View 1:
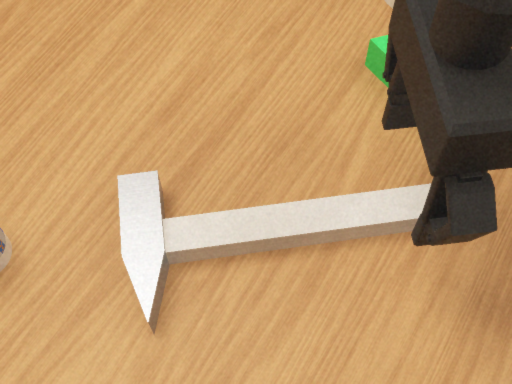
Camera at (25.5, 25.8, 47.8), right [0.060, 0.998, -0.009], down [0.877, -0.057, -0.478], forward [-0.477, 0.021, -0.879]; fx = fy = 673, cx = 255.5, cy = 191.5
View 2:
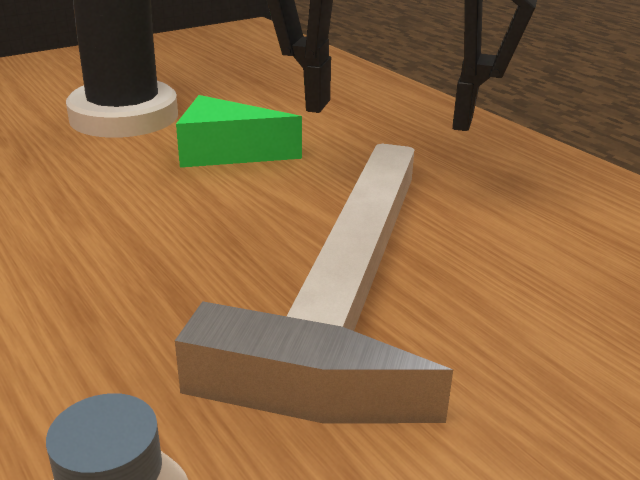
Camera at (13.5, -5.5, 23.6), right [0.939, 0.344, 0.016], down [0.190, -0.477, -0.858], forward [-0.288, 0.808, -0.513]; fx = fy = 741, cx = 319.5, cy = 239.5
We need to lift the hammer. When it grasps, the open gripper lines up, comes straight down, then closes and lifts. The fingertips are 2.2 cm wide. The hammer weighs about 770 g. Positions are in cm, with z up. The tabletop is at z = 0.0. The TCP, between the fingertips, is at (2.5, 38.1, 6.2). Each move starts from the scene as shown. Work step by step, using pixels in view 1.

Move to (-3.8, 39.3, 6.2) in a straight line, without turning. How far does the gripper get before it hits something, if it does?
Path of the gripper's tip: (414, 177) to (414, 104)
Height above the table: 6.2 cm to 6.2 cm
Nothing is in the way.
Answer: All the way

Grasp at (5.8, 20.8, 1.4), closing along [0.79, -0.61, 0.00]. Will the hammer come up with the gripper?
Open fingertips: (141, 306) and (210, 219)
Their height above the table: 1.4 cm
Way in: a finger hits the hammer at (145, 316).
Answer: No.
